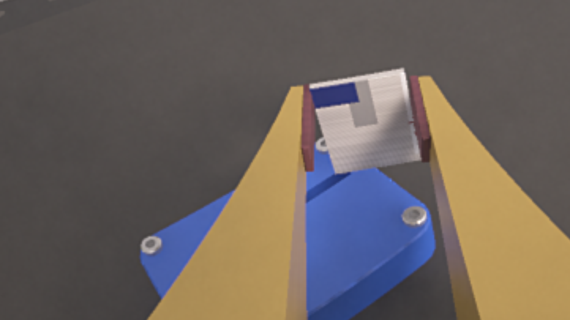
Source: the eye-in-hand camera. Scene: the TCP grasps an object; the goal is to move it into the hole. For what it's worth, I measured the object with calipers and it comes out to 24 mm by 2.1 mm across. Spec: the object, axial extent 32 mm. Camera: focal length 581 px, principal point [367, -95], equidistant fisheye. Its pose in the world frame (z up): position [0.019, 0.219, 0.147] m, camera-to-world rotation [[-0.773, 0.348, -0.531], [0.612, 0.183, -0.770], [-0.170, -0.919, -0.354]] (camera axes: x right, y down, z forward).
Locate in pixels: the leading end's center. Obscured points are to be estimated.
[377, 165]
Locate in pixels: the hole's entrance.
[314, 192]
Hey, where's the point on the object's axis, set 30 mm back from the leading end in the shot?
[358, 84]
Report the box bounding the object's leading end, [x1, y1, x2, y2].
[335, 155, 420, 174]
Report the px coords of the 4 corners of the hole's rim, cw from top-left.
[275, 210], [344, 167], [352, 173], [282, 218]
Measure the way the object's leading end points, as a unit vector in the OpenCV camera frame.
[0.18, 0.92, 0.35]
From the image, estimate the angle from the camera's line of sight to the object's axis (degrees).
44°
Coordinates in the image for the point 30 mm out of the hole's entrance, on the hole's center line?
[289, 121]
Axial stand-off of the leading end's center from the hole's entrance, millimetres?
12.2 mm
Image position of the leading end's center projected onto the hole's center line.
[304, 165]
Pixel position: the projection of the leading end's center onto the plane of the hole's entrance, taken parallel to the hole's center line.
[384, 192]
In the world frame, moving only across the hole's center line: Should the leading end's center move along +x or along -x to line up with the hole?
+x
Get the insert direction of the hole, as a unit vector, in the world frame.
[0.00, 0.00, -1.00]
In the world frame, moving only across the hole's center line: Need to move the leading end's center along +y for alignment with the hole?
no
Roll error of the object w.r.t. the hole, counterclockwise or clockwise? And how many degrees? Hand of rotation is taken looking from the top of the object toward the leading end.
clockwise, 35°
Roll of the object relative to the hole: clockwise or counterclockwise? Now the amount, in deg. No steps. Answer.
clockwise, 35°
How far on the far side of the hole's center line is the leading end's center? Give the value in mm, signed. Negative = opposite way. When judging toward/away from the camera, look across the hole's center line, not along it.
-7.8
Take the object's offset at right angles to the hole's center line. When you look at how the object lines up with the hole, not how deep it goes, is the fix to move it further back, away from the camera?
Yes
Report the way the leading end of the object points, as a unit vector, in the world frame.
[0.00, 0.01, -1.00]
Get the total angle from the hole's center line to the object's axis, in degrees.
0°
